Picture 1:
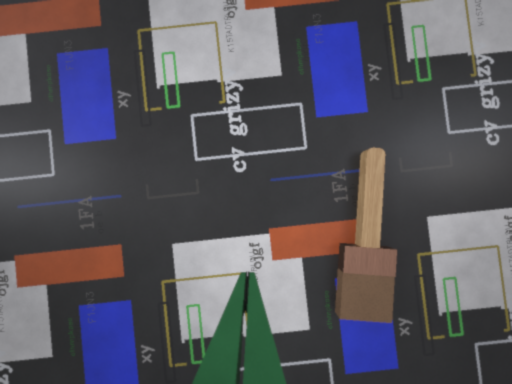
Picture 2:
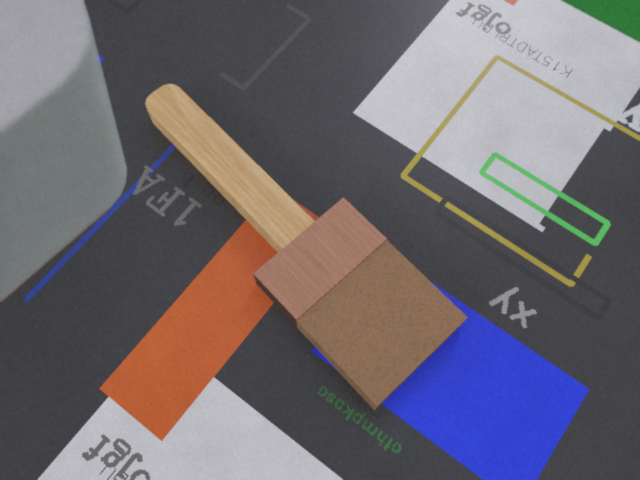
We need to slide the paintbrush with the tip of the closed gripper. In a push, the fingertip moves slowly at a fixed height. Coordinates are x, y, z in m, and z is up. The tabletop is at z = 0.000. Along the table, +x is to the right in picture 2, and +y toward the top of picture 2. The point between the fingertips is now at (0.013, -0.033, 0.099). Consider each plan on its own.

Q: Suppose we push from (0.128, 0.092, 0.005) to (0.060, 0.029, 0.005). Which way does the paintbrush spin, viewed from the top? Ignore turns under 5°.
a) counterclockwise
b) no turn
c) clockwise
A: a

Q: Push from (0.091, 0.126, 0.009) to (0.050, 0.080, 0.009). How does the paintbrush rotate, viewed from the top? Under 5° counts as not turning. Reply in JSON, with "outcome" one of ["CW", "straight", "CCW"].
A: {"outcome": "CCW"}

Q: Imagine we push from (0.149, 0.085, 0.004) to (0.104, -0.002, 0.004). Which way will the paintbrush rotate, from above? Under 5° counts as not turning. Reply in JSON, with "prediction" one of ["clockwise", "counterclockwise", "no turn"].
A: {"prediction": "clockwise"}
